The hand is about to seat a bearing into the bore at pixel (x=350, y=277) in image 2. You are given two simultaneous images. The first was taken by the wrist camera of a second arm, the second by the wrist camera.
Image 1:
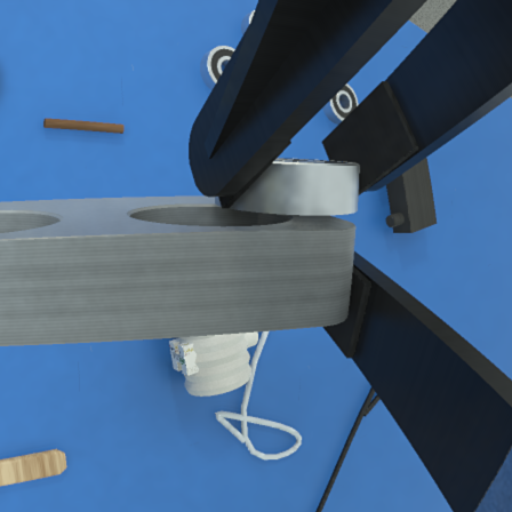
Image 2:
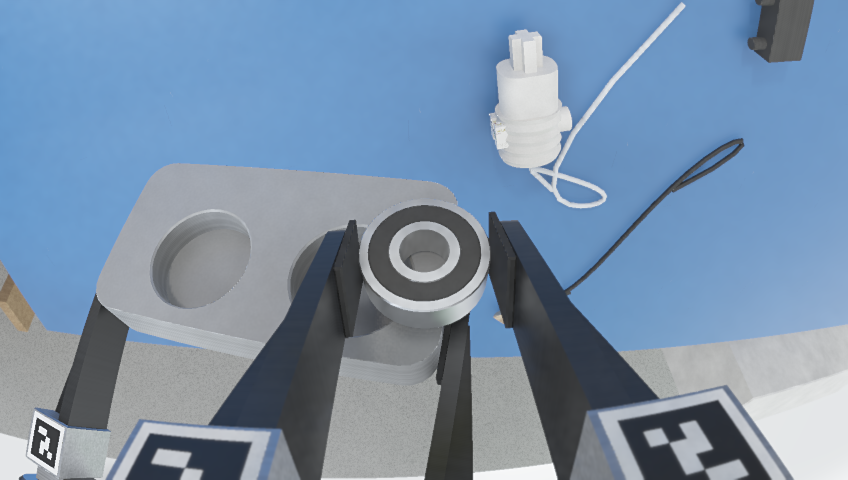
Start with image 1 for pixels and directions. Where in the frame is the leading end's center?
[286, 205]
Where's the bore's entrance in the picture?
[209, 213]
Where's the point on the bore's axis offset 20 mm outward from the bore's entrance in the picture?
[209, 103]
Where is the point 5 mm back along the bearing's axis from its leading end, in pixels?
[286, 180]
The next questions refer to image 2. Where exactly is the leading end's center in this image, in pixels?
[425, 270]
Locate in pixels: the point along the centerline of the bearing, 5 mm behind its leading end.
[424, 259]
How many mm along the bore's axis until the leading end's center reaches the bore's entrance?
0.9 mm
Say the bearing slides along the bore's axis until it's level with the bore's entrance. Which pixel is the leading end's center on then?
[425, 272]
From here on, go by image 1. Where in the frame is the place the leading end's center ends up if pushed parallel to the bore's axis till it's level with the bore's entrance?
[286, 209]
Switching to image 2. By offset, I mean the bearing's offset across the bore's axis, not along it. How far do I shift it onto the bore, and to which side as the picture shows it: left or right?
17.4 mm to the left
